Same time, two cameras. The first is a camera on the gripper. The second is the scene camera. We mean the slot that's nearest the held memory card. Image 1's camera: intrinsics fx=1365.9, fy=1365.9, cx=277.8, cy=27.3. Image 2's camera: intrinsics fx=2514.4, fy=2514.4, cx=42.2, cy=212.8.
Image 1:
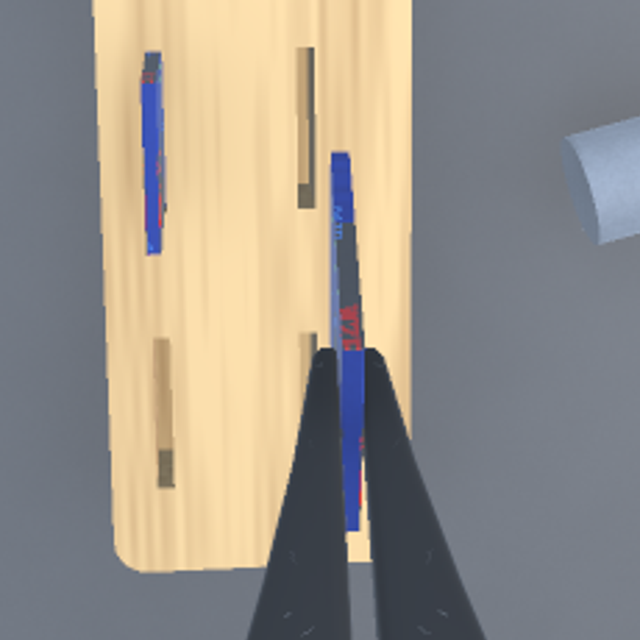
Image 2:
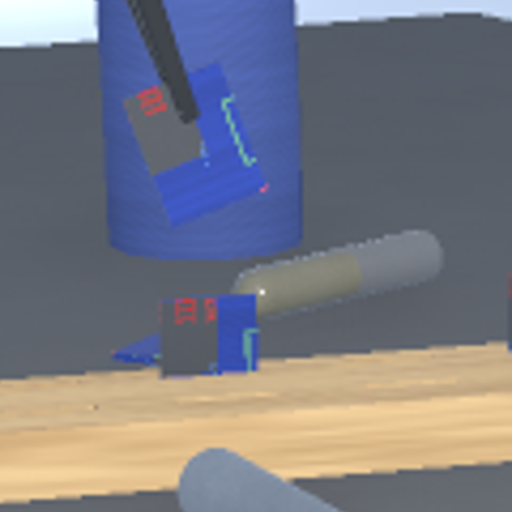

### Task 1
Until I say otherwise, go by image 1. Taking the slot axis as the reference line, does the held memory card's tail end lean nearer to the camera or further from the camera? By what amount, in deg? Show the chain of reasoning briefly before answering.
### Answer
If it were straight, the held memory card would be seen about 20° from end-on
It's seen about 38° from end-on
Its tail end leans 38 - 20 = 18° further from the camera, so its leading end points nearer to the camera
Answer: 18 degrees further

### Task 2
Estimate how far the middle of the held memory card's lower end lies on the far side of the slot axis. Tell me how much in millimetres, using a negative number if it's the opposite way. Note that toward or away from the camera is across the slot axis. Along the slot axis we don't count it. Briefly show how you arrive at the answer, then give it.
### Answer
Image 1: leading end at [338, 236], slot at [306, 128]
Image 2: leading end at [219, 208], slot at [228, 397]
Let g be the gap along the axis, d the offset away from image 1's camera, and s the offset to the right in image 1
s ≈ -0.3 mm
In image 1 it looks 13.0 mm out along the axis: 0.26 g + 0.97 d = 13.0
In image 2 it looks 43.9 mm out along the axis: 0.96 g - 0.13 d - 0.23 s = 43.9
Solving: g = 45.8 mm, d = 1.1 mm
Answer: 1.1

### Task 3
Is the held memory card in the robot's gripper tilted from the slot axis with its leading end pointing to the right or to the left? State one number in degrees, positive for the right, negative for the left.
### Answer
9

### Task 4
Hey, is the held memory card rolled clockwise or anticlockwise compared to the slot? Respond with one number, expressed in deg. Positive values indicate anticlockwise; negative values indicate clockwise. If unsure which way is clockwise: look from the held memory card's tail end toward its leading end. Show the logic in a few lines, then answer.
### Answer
Across its leading end, its midline runs from [329, 236] to [347, 236]
Matched to the slot, that would run from [329, 236] to [347, 236]
So it's rolled about 0°
Answer: 0

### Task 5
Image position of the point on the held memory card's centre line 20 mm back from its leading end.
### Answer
[346, 357]

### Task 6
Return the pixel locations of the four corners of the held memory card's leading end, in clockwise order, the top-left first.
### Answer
[330, 150], [349, 150], [346, 317], [329, 317]

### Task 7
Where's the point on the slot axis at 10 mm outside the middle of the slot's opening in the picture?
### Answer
[312, 146]

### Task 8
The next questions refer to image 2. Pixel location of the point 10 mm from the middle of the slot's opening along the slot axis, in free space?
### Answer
[227, 356]

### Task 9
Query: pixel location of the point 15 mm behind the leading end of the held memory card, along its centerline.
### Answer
[196, 148]

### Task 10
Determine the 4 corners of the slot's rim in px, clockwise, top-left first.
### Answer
[176, 399], [278, 391], [281, 394], [178, 402]

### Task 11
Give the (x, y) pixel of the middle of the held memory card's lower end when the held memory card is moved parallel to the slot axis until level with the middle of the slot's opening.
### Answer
[224, 397]

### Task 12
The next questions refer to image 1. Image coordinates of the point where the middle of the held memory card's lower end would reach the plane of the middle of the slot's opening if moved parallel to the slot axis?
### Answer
[306, 136]
